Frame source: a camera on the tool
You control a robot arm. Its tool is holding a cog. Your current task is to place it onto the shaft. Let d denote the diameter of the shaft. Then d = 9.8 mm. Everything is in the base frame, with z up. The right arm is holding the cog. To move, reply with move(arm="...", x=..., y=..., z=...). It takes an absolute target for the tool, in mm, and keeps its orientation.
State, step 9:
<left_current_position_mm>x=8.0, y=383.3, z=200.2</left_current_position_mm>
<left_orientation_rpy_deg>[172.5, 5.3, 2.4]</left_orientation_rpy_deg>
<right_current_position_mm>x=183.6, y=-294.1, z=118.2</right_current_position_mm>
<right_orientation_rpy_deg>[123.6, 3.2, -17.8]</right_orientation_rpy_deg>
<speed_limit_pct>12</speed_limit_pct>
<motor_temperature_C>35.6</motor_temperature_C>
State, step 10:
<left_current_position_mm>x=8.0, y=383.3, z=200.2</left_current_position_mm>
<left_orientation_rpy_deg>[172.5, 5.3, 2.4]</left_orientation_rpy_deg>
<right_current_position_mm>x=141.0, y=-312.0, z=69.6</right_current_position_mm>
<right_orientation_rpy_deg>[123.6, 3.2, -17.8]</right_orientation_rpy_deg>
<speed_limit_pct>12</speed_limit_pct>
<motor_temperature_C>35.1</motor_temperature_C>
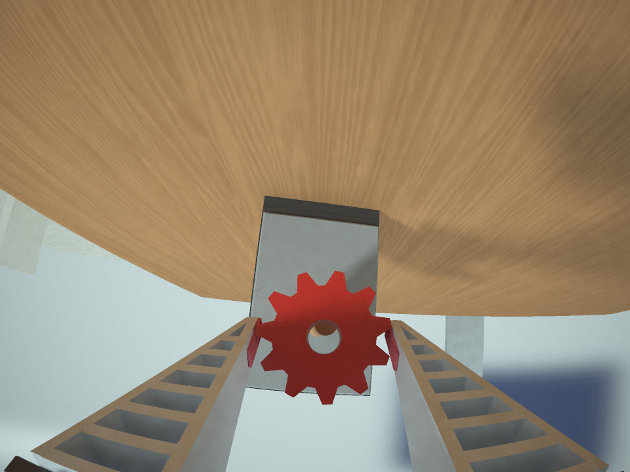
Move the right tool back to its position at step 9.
move(arm="right", x=183.6, y=-294.1, z=118.2)
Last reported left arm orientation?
[172.5, 5.3, 2.4]
